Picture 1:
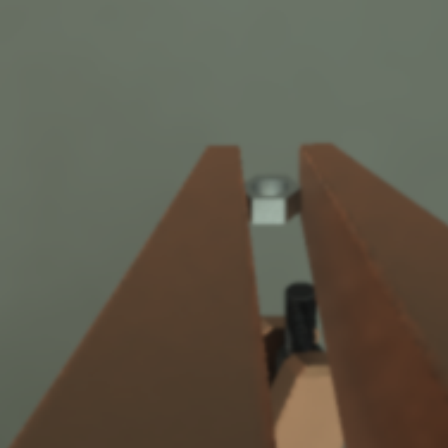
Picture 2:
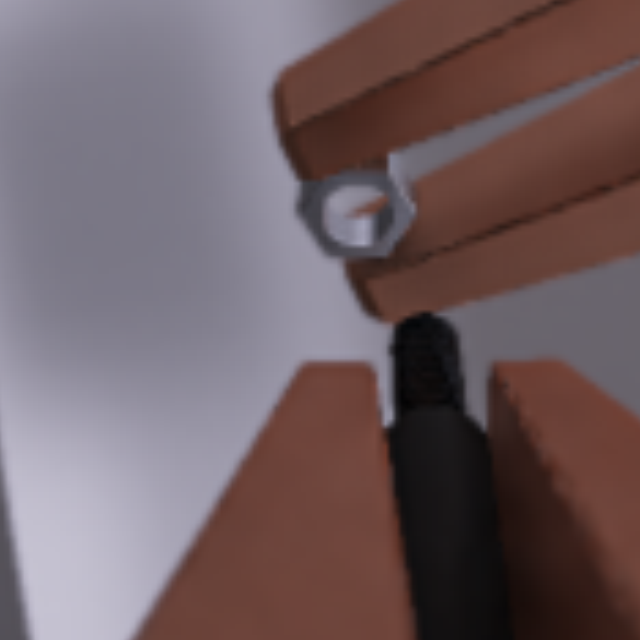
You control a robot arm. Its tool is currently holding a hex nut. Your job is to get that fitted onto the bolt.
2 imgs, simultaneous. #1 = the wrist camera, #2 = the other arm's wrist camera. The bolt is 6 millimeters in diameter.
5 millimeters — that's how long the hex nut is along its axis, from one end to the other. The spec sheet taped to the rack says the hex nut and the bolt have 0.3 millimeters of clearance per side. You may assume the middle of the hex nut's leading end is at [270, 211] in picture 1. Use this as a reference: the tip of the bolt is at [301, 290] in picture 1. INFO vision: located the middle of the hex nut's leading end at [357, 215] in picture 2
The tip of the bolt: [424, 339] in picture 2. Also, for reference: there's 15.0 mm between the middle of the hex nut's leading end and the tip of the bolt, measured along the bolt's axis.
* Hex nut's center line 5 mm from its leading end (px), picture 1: [270, 187]
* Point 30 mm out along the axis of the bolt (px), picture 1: [300, 143]
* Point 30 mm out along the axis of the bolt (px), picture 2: [409, 165]
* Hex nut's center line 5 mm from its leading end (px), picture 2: [357, 188]
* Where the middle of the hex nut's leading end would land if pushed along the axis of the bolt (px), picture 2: [360, 308]
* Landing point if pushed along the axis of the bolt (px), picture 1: [271, 280]

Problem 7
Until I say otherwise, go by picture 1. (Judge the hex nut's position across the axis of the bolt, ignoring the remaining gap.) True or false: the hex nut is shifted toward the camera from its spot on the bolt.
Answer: False

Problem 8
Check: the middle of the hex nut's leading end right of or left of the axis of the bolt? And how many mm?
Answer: 5.3 mm left

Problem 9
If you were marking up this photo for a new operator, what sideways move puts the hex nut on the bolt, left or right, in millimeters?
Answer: Right, 5.3 mm

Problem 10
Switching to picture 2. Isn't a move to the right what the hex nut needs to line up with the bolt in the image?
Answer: Yes

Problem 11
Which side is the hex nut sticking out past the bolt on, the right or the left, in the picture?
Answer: left
